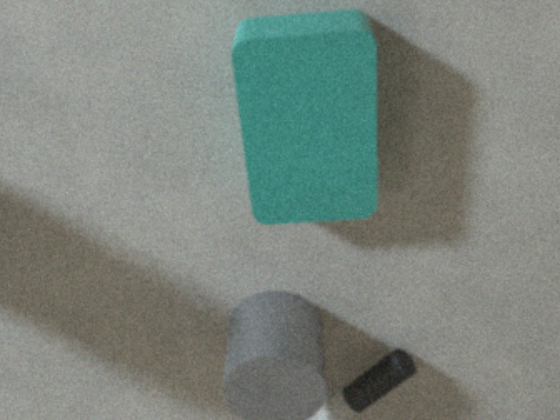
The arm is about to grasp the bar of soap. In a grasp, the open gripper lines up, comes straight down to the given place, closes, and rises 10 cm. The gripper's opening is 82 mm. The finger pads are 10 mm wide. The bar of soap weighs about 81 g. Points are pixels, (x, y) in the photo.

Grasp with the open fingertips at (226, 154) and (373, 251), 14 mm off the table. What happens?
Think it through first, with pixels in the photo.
Way in: clear.
The fingers overlap it by 10 mm from their tips.
They only catch its edge, so the first finger pushes it aside.
Answer: A finger catches its edge, and pushes it aside.
